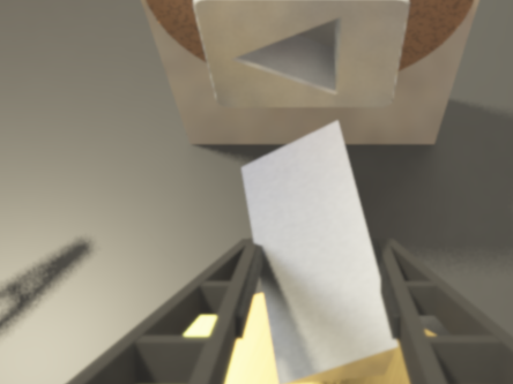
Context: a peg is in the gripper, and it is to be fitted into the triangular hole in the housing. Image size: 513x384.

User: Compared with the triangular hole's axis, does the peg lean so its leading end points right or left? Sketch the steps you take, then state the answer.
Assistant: Leading end at (305, 155)
30 mm back along its center line: (332, 278)
If it were straight, that would be at (303, 281)
The difference has a component of 29.3 px right
At about 4.8 px/mm, that's 29.3 / 4.8 = 6.1 mm
Its rear end leans asin(6.1 / 30) = 12° that way, so its leading end points left
Final answer: left
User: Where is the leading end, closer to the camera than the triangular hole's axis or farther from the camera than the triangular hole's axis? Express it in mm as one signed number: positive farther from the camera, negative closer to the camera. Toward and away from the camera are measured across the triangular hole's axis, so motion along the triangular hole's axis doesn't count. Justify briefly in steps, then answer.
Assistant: Leading end at (305, 155), triangular hole at (303, 59)
Gap along the axis ≈ 27.0 mm
Pushed straight in, it lands at (306, 62)
Its miss has a component of 3.1 px farther from the camera
Scale that way ≈ 2.46 px/mm
Offset = 3.1 / 2.46 = 1.3 mm
Final answer: +1.3
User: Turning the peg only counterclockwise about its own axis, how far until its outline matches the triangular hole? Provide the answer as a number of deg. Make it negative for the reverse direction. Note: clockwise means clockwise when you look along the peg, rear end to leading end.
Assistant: 0
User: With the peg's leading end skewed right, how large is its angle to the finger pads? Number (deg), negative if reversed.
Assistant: -12
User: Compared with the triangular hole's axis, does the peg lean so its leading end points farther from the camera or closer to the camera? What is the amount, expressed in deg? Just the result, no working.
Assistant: 0°
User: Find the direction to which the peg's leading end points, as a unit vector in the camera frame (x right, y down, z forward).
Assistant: [-0.20, -0.85, 0.48]
